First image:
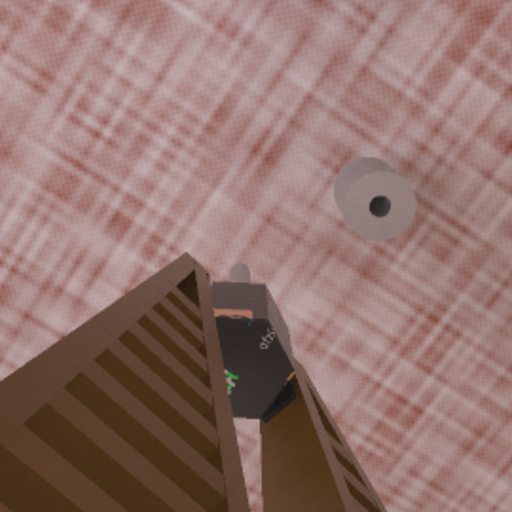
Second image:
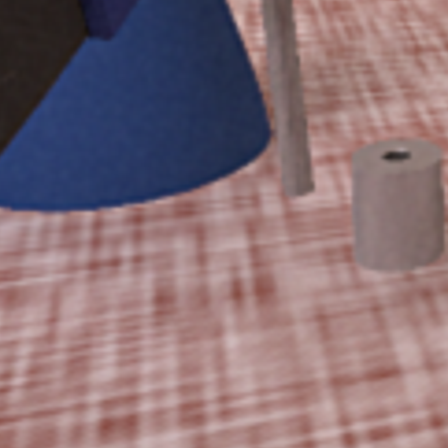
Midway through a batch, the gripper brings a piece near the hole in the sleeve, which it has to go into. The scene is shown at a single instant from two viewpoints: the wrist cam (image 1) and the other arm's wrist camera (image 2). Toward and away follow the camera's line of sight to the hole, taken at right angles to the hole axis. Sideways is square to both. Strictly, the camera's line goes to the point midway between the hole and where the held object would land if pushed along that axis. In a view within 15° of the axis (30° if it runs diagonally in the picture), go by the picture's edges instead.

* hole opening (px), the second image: x=397, y=155
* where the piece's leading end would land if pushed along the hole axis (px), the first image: x=239, y=262
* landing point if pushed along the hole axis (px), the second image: x=300, y=238
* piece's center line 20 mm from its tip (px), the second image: x=285, y=79
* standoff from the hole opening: 8.6 mm
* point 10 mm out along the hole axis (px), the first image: x=388, y=216
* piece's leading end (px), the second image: x=299, y=191
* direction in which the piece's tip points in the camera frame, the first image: [0.01, -0.20, 0.98]
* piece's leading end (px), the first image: x=239, y=273
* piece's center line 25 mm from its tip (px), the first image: x=238, y=300
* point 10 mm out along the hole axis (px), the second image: x=396, y=107
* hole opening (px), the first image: x=380, y=206
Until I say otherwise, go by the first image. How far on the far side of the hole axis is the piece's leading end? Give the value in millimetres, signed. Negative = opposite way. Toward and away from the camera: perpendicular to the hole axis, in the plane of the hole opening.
0.0
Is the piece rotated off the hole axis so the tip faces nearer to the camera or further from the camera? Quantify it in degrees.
5° further
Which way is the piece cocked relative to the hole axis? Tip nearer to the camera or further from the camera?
further
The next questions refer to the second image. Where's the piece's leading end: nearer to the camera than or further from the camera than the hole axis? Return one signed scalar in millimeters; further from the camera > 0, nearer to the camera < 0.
-33.2
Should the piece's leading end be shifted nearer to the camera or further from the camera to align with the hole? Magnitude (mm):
33.2 mm further
